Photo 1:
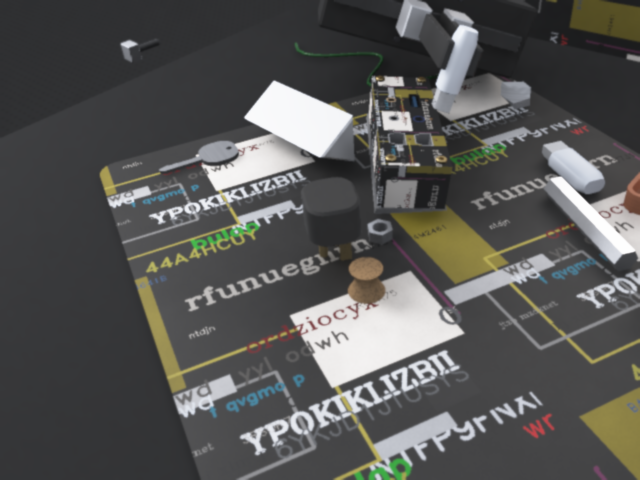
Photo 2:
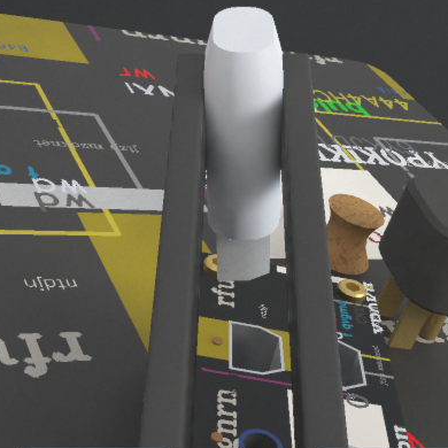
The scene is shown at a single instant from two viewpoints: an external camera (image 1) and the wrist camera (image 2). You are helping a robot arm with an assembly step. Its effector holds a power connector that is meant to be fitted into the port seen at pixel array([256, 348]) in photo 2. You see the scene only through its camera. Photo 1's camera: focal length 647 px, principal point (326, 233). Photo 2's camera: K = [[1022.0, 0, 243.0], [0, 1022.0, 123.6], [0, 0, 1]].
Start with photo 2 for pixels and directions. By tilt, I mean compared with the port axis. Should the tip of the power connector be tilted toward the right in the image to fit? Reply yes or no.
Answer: no
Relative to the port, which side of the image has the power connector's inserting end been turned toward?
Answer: Right
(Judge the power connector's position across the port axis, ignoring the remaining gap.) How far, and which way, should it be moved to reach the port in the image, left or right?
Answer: 6.8 mm right
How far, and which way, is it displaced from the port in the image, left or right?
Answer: 6.8 mm left
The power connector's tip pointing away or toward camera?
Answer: away
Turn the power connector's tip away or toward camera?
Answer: toward
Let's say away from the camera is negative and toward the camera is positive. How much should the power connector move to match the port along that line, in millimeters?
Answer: -2.5 mm
